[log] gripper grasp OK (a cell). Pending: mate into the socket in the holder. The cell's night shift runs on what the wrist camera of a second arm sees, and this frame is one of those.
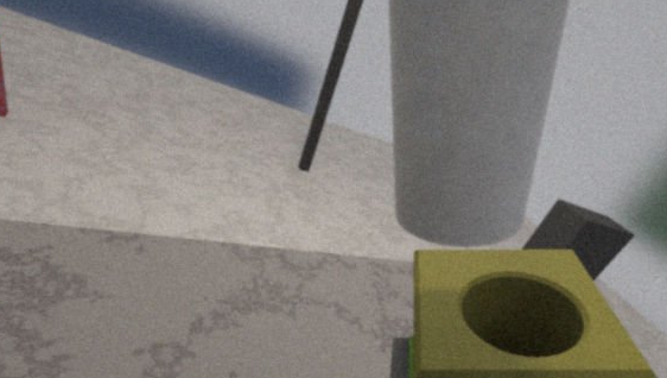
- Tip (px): (458, 215)
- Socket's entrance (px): (521, 308)
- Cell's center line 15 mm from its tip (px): (466, 119)
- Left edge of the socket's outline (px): (462, 298)
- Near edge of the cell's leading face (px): (446, 247)
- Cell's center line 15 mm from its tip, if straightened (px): (466, 119)

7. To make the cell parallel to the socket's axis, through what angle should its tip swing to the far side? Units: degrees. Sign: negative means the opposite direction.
0

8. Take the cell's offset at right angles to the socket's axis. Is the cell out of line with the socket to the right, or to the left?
left
